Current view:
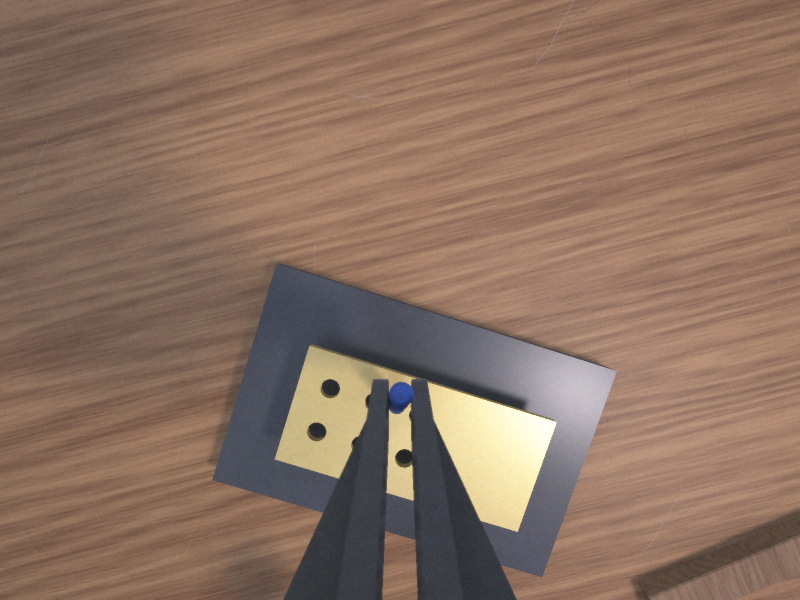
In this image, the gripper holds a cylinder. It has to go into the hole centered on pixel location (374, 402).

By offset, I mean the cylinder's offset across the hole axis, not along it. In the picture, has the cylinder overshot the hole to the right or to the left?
It has overshot to the right.
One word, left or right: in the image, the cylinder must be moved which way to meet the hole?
left
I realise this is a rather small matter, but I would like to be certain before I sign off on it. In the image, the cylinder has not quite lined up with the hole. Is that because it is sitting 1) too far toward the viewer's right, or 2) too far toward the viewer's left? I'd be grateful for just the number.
1
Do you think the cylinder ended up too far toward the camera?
Yes
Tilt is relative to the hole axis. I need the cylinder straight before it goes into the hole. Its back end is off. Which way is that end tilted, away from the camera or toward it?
Toward the camera.
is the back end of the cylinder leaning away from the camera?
no
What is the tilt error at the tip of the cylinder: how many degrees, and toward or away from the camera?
23° away from the camera
